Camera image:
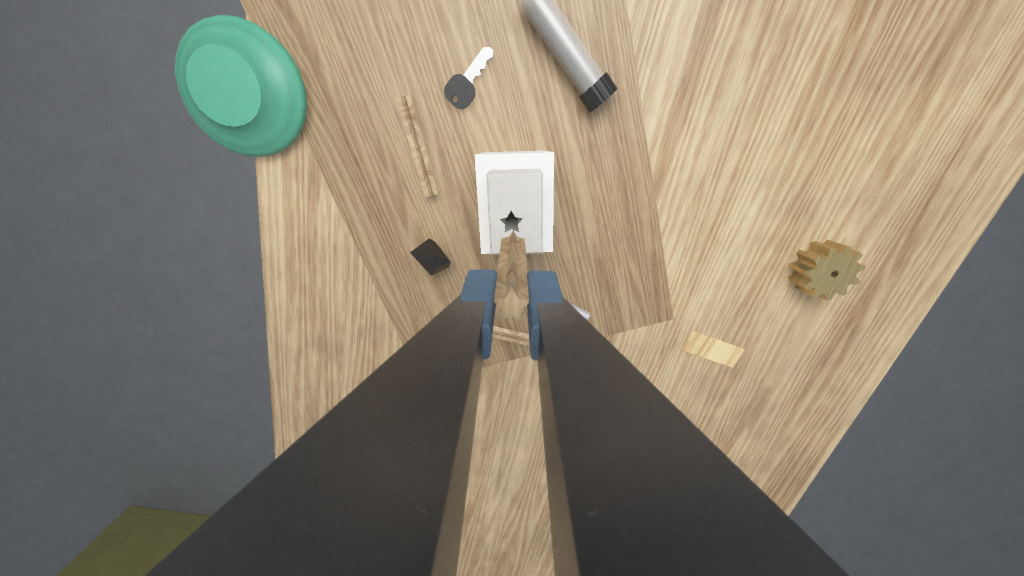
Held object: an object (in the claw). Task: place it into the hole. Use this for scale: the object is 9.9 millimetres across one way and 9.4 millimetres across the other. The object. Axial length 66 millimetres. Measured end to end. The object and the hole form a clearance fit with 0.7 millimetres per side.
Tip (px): (513, 241)
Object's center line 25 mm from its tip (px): (512, 259)
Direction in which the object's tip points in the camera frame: [0.00, -0.37, 0.93]
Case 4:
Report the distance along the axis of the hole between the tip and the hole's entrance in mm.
Hard to tell when looking along the axis: probably 26 to 46 mm. A look from the side would help.
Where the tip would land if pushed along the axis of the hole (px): (513, 222)
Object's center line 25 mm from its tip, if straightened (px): (512, 259)
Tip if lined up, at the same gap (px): (510, 241)
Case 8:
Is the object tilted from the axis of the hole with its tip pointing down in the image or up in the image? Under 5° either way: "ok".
ok
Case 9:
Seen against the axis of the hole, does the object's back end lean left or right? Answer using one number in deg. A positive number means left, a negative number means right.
0
